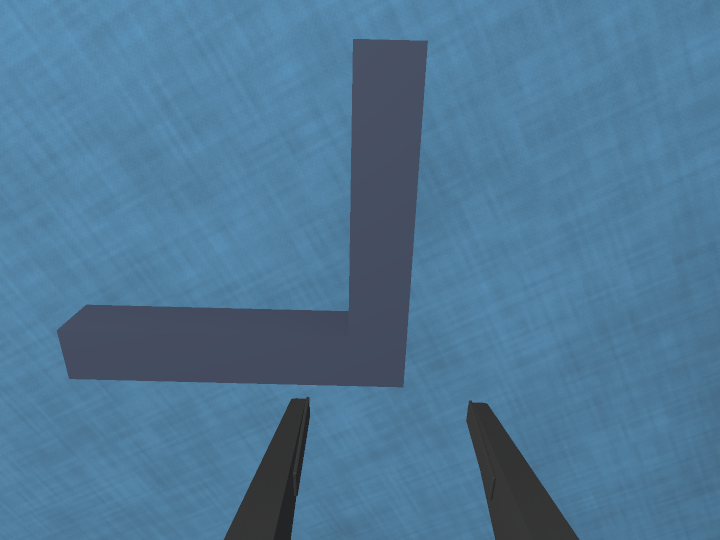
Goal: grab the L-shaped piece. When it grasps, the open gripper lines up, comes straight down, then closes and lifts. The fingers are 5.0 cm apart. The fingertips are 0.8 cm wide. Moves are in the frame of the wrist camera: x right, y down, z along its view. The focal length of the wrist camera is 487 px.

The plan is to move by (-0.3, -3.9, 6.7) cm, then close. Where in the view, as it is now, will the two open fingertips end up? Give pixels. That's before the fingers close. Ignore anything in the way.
(318, 280) and (428, 283)

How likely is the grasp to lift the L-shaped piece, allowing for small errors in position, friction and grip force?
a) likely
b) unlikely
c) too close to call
a
